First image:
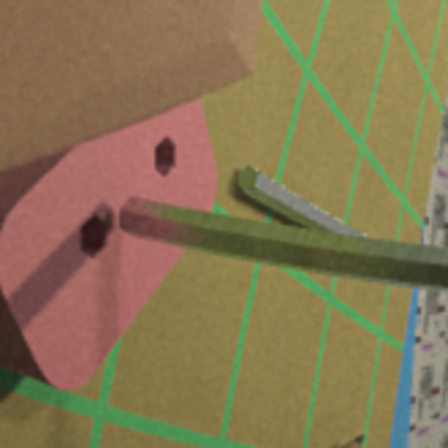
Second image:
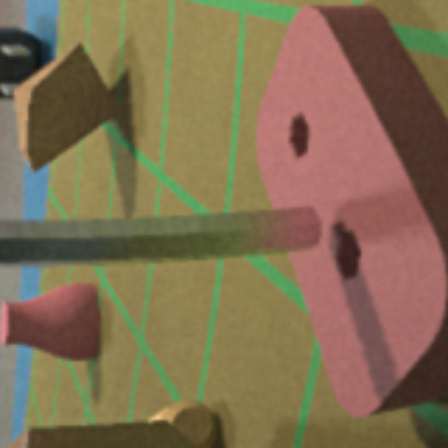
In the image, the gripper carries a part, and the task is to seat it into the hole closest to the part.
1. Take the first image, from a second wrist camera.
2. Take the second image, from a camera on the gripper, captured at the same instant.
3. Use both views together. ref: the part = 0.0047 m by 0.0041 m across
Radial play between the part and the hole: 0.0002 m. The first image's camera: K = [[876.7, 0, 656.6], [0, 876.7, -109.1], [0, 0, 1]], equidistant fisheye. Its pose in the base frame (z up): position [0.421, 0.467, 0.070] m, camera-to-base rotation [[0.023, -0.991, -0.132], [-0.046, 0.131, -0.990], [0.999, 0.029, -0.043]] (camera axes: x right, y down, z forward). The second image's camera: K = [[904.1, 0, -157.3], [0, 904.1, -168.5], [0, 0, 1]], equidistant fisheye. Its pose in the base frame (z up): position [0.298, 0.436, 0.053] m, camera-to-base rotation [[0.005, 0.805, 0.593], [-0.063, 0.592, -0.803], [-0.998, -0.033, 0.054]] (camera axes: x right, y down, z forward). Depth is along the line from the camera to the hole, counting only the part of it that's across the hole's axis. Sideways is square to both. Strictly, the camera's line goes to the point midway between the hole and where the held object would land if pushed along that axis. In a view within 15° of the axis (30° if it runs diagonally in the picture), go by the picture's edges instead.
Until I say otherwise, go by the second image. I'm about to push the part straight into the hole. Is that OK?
Not yet. Roll the part 5° clockwise, as seen from its rear end. Shift the part 3.2 mm toward the bottom of the picture and 2.9 mm toward the viewer. Then push it straight in.
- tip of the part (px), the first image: (128, 215)
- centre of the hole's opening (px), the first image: (94, 237)
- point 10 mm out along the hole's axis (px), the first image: (167, 255)
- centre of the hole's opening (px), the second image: (347, 255)
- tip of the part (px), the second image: (312, 228)
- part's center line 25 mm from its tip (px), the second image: (70, 243)
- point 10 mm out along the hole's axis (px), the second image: (255, 266)
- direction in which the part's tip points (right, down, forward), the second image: [1.00, 0.03, -0.05]
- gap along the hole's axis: 2.3 mm
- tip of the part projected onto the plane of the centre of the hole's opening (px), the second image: (333, 225)
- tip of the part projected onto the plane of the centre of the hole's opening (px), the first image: (112, 212)
